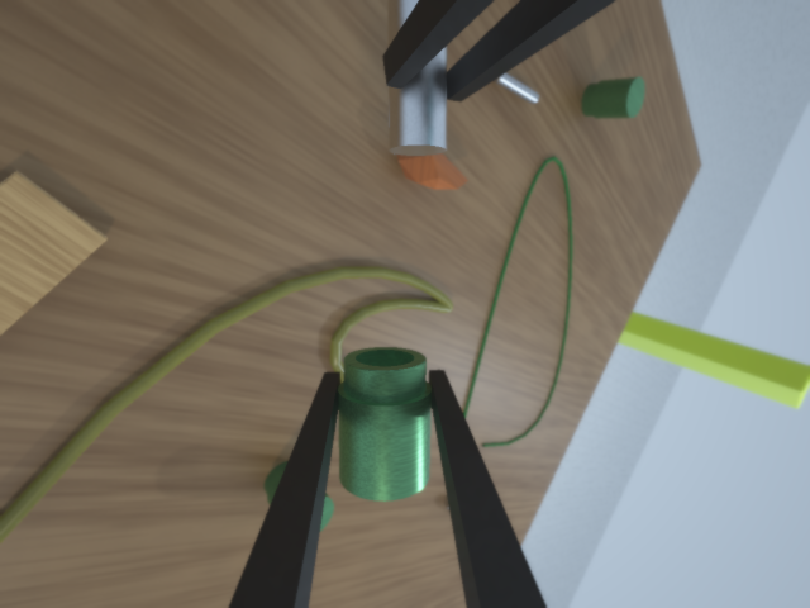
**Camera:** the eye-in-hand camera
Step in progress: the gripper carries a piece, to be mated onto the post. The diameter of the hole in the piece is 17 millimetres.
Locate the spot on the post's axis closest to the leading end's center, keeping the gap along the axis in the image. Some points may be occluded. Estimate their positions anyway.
[416, 350]
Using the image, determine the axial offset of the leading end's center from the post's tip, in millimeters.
58.1 mm
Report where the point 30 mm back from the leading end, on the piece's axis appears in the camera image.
[384, 453]
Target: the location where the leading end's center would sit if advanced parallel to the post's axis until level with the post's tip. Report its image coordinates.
[382, 145]
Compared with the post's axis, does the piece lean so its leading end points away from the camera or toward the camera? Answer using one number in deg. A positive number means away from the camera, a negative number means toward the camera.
1
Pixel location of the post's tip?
[417, 150]
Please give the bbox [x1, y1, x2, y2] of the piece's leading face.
[343, 346, 426, 370]
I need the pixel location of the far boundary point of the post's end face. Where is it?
[416, 155]
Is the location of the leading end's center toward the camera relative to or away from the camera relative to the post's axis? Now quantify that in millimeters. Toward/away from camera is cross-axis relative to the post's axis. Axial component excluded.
toward, 7.1 mm
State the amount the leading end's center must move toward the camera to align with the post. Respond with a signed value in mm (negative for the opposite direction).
-7.1
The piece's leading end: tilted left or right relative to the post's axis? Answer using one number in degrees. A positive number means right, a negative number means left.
1
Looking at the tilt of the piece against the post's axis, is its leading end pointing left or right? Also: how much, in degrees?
right, 1 degree
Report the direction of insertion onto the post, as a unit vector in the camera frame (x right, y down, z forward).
[0.00, -0.98, -0.18]
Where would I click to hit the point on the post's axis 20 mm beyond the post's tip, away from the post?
[417, 223]
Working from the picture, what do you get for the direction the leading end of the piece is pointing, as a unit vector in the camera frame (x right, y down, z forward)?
[0.01, -0.99, -0.16]
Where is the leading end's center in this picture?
[385, 357]
